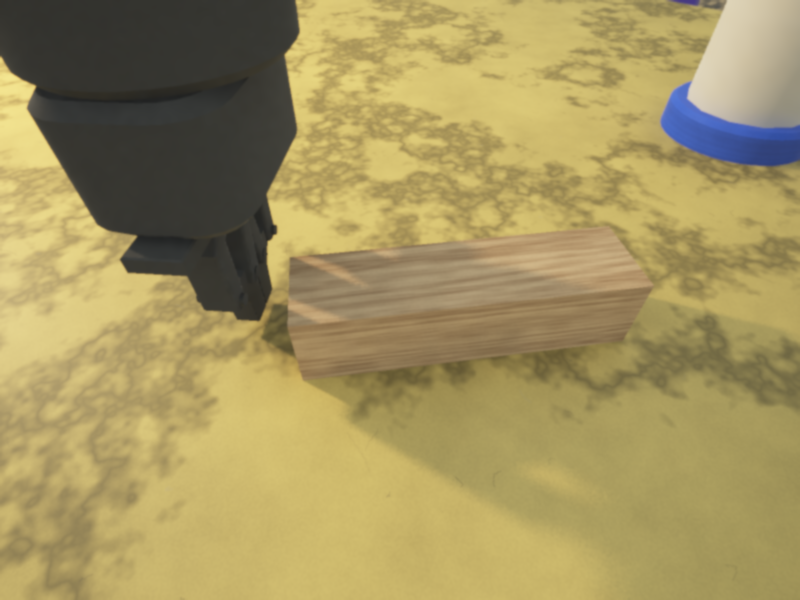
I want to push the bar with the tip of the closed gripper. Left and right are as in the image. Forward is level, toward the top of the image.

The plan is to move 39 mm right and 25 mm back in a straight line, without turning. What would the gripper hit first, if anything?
The bar
